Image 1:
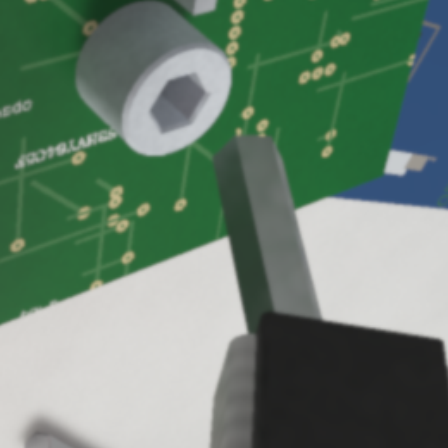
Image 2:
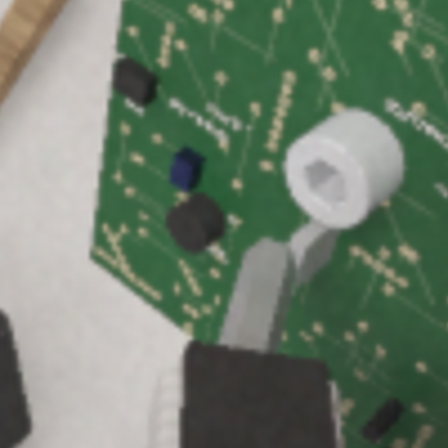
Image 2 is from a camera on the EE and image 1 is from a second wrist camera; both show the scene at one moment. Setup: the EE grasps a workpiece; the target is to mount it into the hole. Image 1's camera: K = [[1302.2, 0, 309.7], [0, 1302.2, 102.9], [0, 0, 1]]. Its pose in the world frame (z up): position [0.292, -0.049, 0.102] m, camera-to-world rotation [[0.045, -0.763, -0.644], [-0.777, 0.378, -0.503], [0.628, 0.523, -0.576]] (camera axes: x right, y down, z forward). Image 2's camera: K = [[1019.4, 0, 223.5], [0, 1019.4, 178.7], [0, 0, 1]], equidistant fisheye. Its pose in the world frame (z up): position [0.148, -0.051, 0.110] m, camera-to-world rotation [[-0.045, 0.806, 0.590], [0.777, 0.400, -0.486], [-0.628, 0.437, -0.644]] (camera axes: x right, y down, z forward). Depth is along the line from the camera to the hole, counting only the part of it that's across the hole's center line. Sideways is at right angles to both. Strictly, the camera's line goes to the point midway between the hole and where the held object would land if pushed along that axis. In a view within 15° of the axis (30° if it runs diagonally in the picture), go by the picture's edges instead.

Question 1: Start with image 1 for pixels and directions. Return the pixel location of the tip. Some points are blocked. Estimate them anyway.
(246, 155)
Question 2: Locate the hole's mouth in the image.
(180, 102)
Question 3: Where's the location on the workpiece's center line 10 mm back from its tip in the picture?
(267, 246)
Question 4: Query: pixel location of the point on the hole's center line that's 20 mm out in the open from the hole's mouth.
(322, 232)
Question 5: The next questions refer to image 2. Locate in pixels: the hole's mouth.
(324, 184)
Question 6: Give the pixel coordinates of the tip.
(272, 257)
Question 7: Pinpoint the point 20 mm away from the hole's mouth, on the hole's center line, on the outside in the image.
(214, 270)
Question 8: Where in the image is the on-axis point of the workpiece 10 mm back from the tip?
(256, 317)
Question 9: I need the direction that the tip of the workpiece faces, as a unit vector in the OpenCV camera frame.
[0.19, -0.54, 0.82]
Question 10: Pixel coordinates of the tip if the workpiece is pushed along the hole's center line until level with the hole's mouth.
(331, 209)
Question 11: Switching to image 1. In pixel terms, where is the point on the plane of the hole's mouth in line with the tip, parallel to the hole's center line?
(167, 82)
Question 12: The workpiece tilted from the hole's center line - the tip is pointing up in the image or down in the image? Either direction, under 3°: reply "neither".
up
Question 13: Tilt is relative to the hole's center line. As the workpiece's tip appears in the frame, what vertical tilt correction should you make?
Tip tilted down
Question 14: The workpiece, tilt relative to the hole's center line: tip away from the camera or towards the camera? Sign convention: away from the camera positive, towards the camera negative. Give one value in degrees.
14
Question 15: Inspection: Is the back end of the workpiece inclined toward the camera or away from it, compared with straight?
The back end is inclined 14° toward the camera.
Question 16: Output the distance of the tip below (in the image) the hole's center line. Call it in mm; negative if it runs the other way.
-0.5
